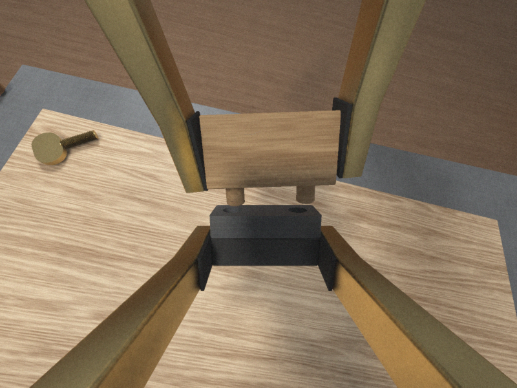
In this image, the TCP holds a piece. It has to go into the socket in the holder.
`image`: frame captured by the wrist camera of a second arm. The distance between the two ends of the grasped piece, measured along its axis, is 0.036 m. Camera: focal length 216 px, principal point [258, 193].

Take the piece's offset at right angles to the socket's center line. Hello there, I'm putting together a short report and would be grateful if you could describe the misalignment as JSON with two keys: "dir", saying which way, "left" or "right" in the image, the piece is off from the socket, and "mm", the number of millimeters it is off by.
{"dir": "right", "mm": 2}

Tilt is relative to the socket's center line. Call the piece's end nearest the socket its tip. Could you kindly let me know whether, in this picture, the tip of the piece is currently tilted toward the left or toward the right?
The tip is tilted toward the right.

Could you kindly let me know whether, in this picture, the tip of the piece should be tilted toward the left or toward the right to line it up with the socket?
The tip should be tilted toward the left.

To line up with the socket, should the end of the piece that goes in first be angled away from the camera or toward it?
toward

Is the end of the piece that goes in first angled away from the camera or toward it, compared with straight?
away

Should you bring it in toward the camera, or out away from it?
Out away from it

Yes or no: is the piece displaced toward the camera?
Yes

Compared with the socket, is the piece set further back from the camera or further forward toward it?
Further forward
